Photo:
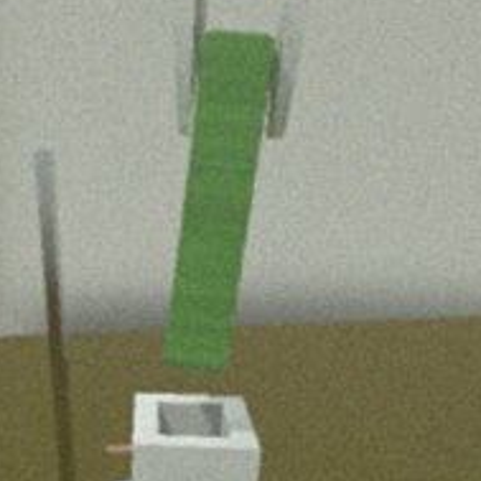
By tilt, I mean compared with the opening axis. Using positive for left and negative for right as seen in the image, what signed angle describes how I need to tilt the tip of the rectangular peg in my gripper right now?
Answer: -4°
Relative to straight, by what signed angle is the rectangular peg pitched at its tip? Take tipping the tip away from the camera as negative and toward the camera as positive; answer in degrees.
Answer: +9°
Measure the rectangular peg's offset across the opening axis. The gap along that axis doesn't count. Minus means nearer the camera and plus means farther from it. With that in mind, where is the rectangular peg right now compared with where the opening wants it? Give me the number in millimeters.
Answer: -2 mm
